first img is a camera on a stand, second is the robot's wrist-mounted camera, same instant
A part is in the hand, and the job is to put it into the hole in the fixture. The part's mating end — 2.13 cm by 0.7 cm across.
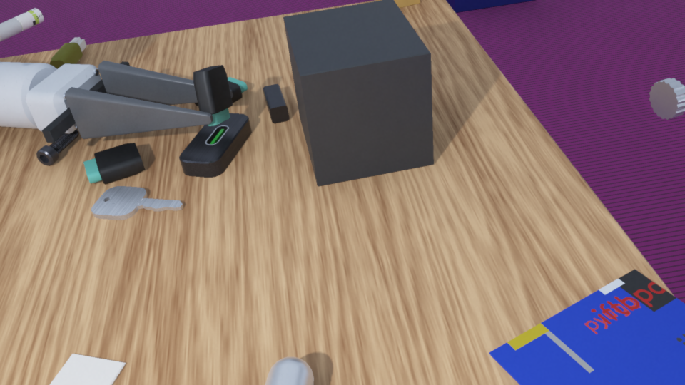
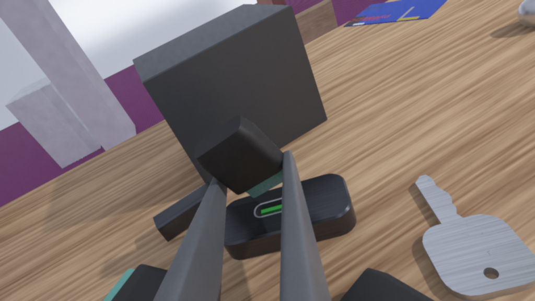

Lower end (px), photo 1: (219, 121)
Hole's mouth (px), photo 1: (217, 135)
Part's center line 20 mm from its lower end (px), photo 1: (213, 90)
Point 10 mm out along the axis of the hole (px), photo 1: (213, 121)
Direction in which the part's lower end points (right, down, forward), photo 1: [0.14, 0.94, 0.31]
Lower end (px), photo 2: (270, 183)
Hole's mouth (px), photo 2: (278, 205)
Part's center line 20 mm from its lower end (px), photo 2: (240, 157)
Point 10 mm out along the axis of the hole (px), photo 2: (270, 189)
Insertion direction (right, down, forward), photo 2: [0.36, 0.77, 0.52]
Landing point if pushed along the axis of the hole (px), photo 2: (278, 199)
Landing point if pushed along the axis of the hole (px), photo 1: (222, 135)

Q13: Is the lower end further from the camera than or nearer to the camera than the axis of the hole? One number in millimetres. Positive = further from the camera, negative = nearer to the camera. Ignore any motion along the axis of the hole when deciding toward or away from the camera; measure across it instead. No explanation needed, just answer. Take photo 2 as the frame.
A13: 3.7

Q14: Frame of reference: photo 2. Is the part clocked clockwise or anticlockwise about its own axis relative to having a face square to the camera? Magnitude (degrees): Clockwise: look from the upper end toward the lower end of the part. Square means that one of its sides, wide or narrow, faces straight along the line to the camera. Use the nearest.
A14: 30 deg clockwise

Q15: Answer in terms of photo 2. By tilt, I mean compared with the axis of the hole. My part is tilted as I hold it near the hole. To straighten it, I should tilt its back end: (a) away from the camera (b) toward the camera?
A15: a

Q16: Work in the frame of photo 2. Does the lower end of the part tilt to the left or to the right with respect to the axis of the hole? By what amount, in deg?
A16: 18 deg right

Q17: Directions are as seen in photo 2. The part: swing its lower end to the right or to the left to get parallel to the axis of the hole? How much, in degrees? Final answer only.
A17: 18 deg left
